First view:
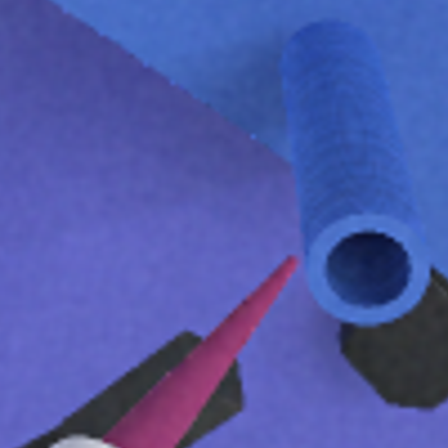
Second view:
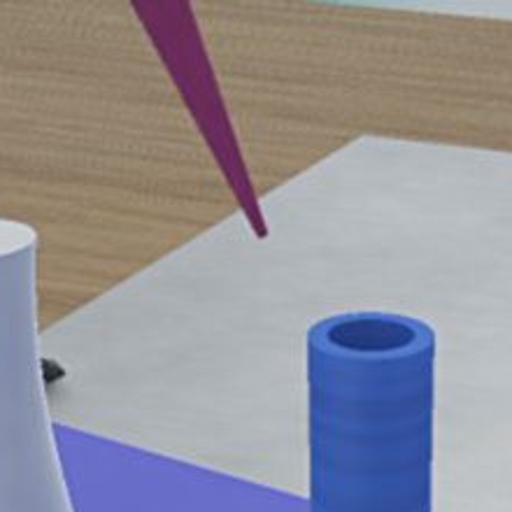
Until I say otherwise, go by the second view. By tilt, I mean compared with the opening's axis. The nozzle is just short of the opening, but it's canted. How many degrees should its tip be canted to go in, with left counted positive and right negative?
+17°

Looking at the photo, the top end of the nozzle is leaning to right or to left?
left

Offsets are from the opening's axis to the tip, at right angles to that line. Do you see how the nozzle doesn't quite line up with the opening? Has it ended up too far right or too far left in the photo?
It's ended up too far left.

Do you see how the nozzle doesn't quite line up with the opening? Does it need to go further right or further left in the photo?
It needs to go further right.

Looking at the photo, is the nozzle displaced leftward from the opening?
Yes

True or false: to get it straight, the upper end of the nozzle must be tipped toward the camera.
False
